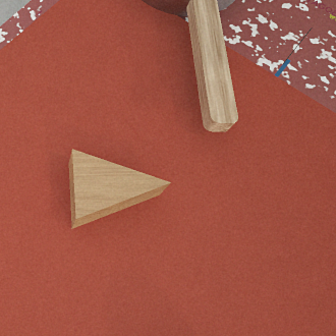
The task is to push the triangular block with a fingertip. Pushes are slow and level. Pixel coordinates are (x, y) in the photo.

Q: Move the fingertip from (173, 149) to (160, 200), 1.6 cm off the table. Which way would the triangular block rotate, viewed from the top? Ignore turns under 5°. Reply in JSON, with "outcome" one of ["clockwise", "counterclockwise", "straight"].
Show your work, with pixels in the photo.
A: In the photo, it goes mostly down.
The center of mass is at (103, 189).
The push's line passes right of the center of mass.
Pushing down, right of the center of mass, turns it clockwise.
Answer: {"outcome": "clockwise"}
